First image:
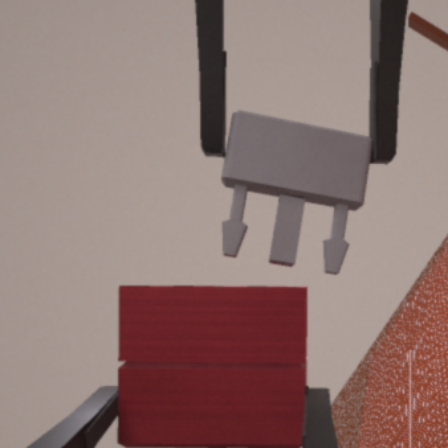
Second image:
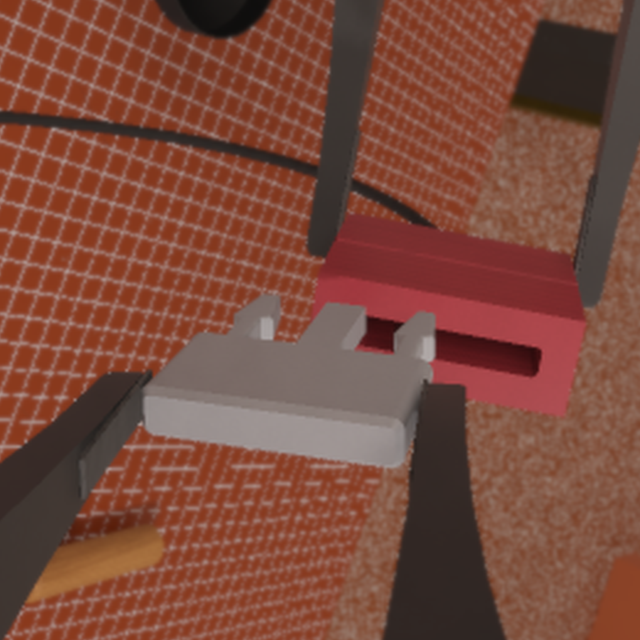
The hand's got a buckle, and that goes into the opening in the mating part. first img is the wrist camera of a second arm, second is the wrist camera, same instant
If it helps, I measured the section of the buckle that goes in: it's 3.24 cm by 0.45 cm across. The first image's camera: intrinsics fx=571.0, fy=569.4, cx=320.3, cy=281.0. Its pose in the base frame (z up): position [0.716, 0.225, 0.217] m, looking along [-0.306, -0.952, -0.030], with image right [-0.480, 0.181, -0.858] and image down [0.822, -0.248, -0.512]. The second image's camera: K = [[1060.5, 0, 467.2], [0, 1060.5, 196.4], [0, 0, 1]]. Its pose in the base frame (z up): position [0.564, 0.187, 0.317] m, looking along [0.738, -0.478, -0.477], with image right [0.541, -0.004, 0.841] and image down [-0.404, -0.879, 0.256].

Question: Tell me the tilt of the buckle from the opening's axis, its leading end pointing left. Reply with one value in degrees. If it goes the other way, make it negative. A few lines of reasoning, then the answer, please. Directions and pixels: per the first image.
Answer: Leading end at [281, 264]
30 mm back along its center line: [299, 150]
If it were straight, that would be at [282, 145]
The difference has a component of 18.1 px right
At about 3.94 px/mm, that's 18.1 / 3.94 = 4.6 mm
Its back end leans asin(4.6 / 30) = 9° that way, so its leading end points left
=> 9
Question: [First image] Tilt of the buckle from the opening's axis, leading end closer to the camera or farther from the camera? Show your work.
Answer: If it were straight, the buckle would be seen about 92° from end-on
It's seen about 97° from end-on
Its back end leans 97 - 92 = 5° farther from the camera, so its leading end points closer to the camera
=> Closer
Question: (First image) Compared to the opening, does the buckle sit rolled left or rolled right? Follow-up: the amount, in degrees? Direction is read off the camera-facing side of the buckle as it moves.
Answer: Right, 8°
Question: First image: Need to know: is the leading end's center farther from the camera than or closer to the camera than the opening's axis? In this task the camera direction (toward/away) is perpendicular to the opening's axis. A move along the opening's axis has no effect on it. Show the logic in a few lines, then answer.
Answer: The first image: leading end at [281, 264], opening at [218, 286]
The second image: leading end at [347, 315], opening at [443, 345]
Let g be the gap along the axis, d the offset away from the first image's camera, and s the offset to the right in the first image
s ≈ 15.7 mm
In the first image it looks 5.6 mm out along the axis: 1.0 g + 0.01 d = 5.6
In the second image it looks -2.9 mm out along the axis: 0.38 g + 0.92 d + 0.05 s = -2.9
Solving: g = 5.7 mm, d = -6.3 mm
=> Closer
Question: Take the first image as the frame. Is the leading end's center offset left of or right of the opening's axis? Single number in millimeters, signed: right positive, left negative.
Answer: 15.7
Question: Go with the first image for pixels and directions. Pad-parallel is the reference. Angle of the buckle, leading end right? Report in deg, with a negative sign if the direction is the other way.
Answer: -9
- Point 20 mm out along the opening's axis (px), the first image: [219, 209]
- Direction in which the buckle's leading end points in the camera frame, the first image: [-0.15, 0.98, -0.10]
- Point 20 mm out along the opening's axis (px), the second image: [437, 396]
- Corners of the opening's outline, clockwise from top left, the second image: [348, 312], [543, 348], [536, 378], [343, 342]
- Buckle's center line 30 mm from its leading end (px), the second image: [283, 406]
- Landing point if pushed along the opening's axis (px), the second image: [351, 303]
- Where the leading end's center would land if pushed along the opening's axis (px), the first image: [281, 286]
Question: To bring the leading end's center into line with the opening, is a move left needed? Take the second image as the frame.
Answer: No
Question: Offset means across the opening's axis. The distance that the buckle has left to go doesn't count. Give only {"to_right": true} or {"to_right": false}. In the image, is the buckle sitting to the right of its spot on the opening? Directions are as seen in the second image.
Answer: {"to_right": false}
